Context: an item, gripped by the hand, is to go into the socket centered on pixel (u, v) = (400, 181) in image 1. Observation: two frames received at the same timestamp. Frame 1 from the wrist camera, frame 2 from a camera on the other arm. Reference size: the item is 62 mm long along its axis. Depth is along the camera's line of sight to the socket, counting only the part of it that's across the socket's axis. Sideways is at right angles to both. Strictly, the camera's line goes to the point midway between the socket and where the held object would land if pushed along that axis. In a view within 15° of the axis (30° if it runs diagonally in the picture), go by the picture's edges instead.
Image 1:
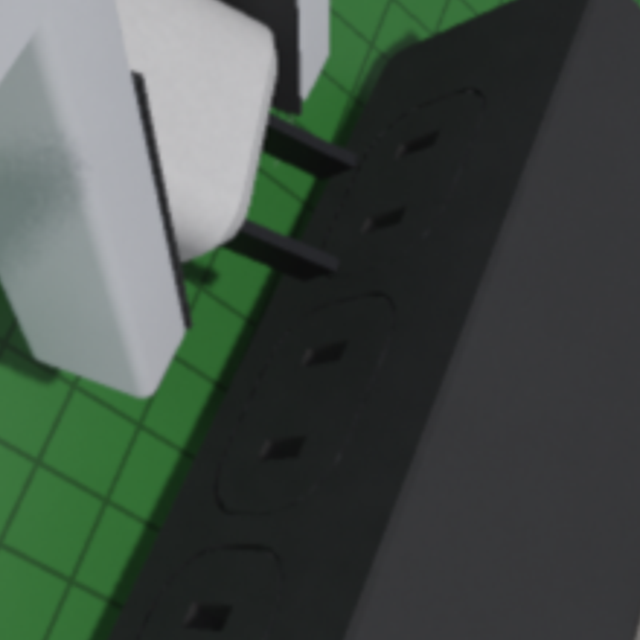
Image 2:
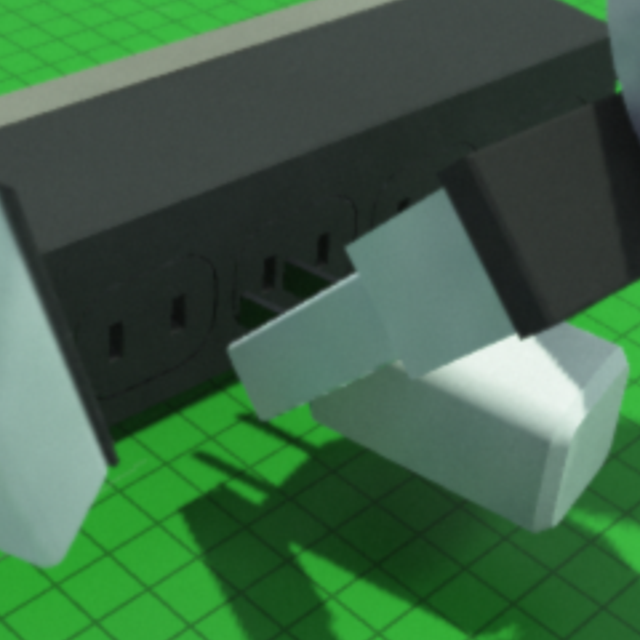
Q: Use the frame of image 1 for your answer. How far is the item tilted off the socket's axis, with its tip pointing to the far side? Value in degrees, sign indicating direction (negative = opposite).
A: 8
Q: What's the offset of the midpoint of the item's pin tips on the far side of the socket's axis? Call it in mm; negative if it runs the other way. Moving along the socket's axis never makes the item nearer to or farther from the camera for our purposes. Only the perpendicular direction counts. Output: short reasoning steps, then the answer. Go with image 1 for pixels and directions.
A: Image 1: tip at [333, 219], socket at [400, 181]
Image 2: tip at [263, 289], socket at [147, 327]
Let g be the gap along the axis, d the offset away from image 1's camera, and s the offset downward in image 1
s ≈ 8.8 mm
In image 1 it looks 2.7 mm out along the axis: 0.9 g + 0.44 d - 0.01 s = 2.7
In image 2 it looks -17.3 mm across the axis (down is positive): 0.96 d - 0.29 s = -17.3
Solving: g = 10.6 mm, d = -15.4 mm
Answer: -15.4
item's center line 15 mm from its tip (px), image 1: [224, 170]
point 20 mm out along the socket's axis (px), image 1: [291, 81]
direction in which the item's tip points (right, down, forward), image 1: [0.78, 0.35, 0.51]
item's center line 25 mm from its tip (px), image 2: [388, 348]
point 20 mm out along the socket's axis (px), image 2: [219, 388]
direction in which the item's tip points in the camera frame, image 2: [-0.84, -0.35, 0.40]
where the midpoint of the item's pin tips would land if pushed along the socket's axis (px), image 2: [224, 260]
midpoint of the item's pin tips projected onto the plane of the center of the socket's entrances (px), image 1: [394, 273]
